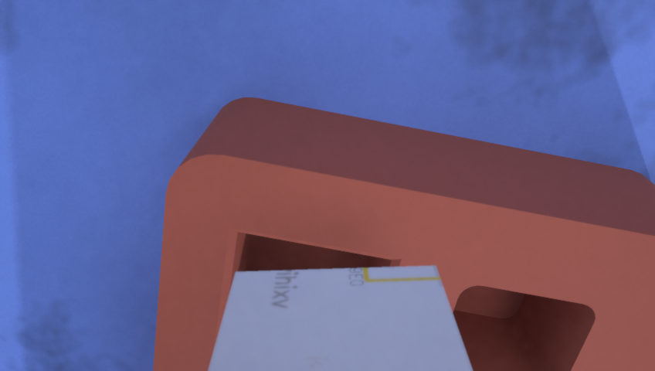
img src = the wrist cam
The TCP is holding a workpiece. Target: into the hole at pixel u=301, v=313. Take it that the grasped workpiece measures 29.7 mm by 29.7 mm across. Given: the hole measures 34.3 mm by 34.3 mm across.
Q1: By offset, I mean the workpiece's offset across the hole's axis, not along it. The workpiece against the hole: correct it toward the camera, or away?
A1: away
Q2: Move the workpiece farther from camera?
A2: Yes
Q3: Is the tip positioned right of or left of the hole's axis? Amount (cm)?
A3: Right, 0.74 cm
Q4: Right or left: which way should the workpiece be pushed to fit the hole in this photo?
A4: It should be pushed to the left.
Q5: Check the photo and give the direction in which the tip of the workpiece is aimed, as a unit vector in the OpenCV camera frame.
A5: [0.00, -0.39, 0.92]
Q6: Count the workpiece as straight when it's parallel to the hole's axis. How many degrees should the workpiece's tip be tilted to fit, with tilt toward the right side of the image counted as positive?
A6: 2°
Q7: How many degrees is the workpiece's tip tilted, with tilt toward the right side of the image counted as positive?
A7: -2°
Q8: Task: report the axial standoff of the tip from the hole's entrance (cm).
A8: 3.30 cm
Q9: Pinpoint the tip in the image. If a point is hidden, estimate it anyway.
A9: [338, 346]
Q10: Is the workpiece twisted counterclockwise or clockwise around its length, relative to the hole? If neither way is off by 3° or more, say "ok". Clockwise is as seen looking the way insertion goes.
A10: Counterclockwise
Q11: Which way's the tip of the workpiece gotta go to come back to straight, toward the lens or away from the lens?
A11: Toward
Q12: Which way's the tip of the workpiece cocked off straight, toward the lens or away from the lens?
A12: Away
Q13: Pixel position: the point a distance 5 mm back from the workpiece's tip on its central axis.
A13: [338, 368]
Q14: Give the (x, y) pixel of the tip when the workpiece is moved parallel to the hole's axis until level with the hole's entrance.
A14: [341, 241]
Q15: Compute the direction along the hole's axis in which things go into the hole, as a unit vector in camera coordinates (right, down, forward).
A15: [0.04, -0.41, 0.91]
